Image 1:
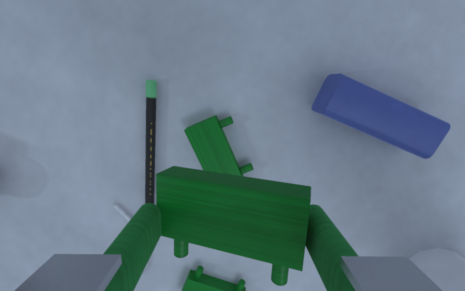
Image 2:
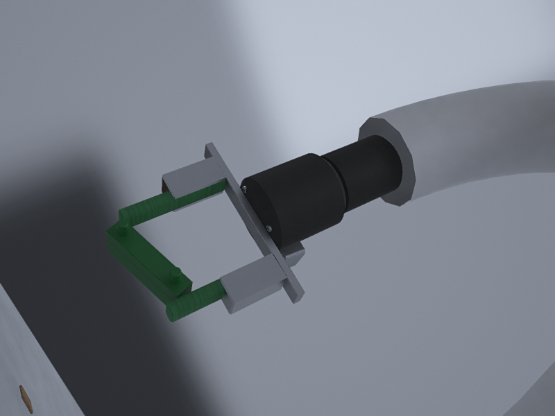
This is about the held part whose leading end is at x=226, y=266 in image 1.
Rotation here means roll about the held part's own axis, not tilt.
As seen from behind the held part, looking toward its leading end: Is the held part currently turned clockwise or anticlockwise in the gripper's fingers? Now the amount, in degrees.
clockwise, 18°
